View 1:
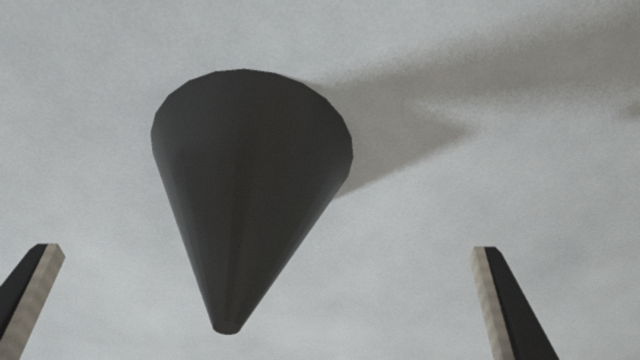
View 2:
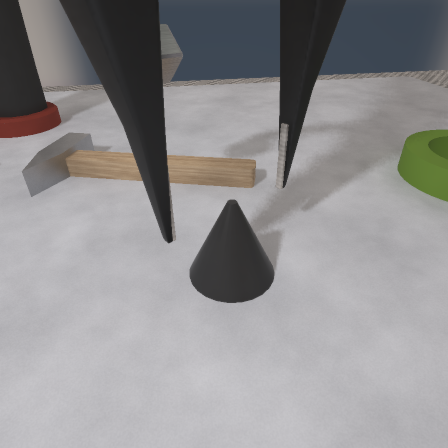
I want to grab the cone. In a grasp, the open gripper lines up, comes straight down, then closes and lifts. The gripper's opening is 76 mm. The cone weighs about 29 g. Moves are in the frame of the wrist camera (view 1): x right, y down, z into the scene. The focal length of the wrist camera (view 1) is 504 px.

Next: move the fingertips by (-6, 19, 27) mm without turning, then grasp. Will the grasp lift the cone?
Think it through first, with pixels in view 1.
Open fingertips: (93, 313) and (410, 315)
Their height above the table: 29 mm
Way in: clear.
Between the pads: nothing. They close 12 mm to the side of it.
Answer: No.
